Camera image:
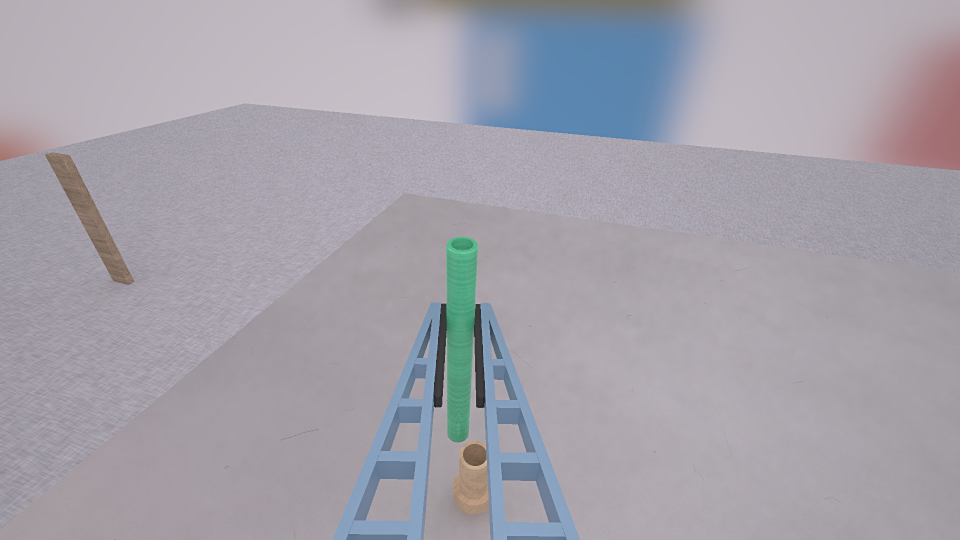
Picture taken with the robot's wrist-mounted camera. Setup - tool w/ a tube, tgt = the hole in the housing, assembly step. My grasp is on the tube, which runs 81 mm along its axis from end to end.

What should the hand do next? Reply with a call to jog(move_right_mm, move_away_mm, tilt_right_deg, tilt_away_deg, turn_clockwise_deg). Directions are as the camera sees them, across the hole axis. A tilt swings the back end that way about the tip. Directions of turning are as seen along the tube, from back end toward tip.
jog(6.4, -7.4, 0, 2, 0)
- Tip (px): (458, 432)
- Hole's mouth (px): (475, 454)
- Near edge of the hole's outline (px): (474, 466)
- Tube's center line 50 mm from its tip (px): (460, 332)
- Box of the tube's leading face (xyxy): [446, 422, 469, 442]
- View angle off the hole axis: 33°
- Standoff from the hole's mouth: 2 mm
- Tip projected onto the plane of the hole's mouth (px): (457, 435)
